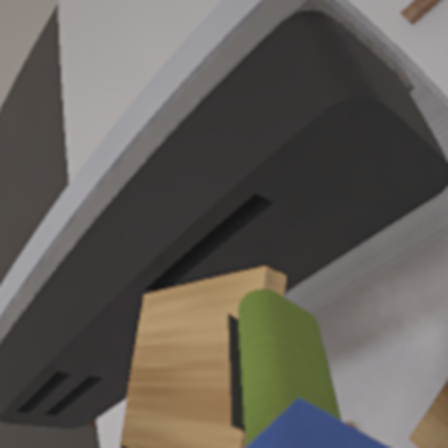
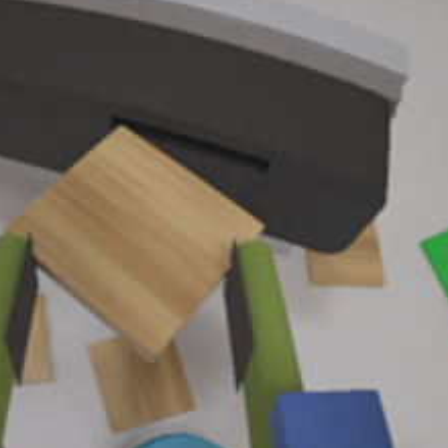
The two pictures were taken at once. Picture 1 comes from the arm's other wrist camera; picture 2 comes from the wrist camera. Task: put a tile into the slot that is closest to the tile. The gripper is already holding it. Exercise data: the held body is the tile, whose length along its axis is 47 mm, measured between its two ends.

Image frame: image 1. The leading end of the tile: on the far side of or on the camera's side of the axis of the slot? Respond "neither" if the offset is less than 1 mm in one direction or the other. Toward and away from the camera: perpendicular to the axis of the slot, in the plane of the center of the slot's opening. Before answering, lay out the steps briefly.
Image 1: leading end at (206, 285), slot at (203, 248)
Image 2: leading end at (188, 179), slot at (189, 143)
Let g be the gap along the axis, d the offset away from image 1's camera, and s the offset to the right in image 1
s ≈ -1.0 mm
In image 1 it looks 9.6 mm out along the axis: 0.82 g + 0.57 d = 9.6
In image 2 it looks 3.0 mm across the axis (right is positive): -0.66 d + 0.75 s = 3.0
Solving: g = 15.7 mm, d = -5.7 mm
Answer: Camera's side

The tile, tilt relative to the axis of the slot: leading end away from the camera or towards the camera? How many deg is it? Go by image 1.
Towards, 13 degrees

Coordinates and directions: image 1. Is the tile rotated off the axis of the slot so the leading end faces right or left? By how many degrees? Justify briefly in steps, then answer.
Leading end at (206, 285)
30 mm back along its center line: (188, 399)
If it were straight, that would be at (225, 393)
The difference has a component of 38.3 px left
At about 4.1 px/mm, that's 38.3 / 4.1 = 9.3 mm
Its back end leans asin(9.3 / 30) = 18° that way, so its leading end points right
Answer: Right, 18 degrees

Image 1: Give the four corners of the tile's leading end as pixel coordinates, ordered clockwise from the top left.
(144, 294), (265, 266), (286, 275), (163, 300)

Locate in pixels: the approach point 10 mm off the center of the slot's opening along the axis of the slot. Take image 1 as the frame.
(209, 278)

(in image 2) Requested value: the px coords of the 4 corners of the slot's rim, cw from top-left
(111, 114), (271, 161), (265, 173), (111, 128)

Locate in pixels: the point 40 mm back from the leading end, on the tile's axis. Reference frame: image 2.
(92, 275)

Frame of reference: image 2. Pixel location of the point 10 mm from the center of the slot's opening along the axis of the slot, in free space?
(180, 168)

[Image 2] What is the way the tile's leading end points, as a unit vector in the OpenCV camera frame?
[0.65, -0.67, 0.35]

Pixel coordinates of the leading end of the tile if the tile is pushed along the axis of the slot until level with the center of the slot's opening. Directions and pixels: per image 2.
(202, 137)

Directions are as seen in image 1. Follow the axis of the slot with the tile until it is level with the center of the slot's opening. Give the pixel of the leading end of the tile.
(197, 237)
